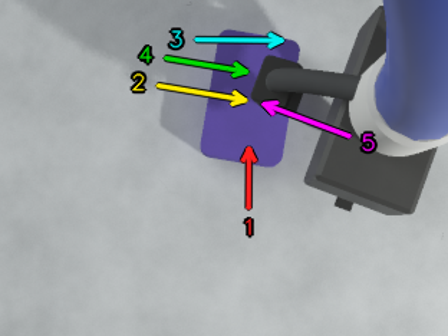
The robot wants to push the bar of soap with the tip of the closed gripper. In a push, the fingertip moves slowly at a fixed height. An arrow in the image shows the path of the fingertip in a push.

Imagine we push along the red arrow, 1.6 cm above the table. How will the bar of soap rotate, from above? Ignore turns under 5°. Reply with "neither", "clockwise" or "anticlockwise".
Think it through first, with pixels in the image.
The push goes from [248, 207] to [249, 149].
In the image, it goes mostly up.
The center of mass is at [249, 99].
The push's line passes through the center of mass.
Pushing up, through the center of mass, slides it with almost no turn.
Answer: neither
